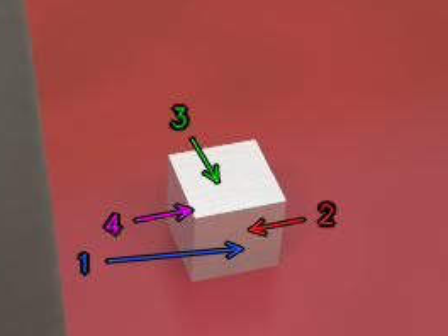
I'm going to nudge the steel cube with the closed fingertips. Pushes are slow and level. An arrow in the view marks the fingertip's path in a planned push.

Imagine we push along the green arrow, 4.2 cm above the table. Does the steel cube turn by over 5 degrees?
No
